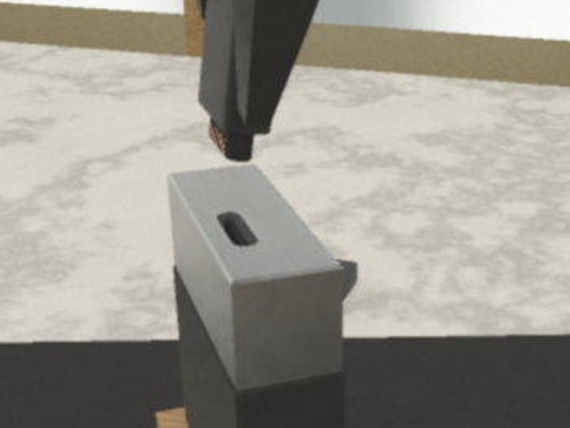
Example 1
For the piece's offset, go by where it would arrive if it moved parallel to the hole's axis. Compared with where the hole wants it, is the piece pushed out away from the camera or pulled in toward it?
Pulled in
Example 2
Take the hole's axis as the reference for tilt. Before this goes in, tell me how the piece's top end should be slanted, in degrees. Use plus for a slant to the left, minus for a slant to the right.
+9°
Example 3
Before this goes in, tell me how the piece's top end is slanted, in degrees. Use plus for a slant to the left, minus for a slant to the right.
-9°
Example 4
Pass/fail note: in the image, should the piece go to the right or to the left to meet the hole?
To the right
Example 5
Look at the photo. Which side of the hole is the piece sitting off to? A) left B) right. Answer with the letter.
A
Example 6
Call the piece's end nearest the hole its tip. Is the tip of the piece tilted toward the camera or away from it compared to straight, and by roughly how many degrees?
Toward the camera, 2°
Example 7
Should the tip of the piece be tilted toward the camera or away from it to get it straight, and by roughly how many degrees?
Away from the camera, 2°
